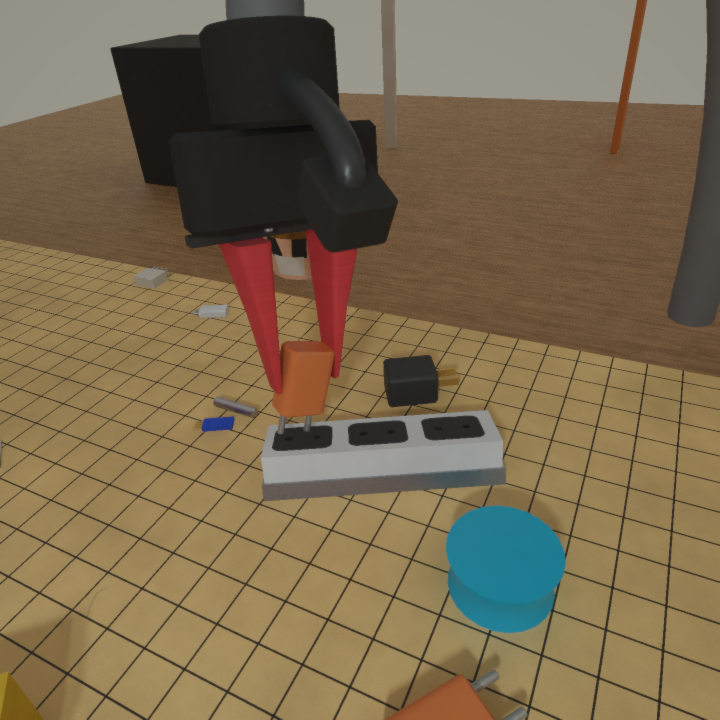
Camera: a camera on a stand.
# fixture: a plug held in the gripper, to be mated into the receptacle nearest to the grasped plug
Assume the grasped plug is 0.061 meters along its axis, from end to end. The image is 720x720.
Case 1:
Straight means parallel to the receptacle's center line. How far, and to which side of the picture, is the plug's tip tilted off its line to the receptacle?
15° to the left
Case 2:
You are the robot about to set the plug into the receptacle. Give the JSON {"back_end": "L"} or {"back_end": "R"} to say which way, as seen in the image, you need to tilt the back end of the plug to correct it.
{"back_end": "L"}
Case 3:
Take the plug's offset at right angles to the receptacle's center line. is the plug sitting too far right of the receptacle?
no
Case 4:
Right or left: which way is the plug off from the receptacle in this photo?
It's off to the left.
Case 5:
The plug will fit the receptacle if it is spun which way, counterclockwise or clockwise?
clockwise
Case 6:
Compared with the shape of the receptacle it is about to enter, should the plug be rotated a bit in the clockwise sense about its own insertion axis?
Yes
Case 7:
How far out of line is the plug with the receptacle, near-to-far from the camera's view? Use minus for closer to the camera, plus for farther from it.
-4.0 mm
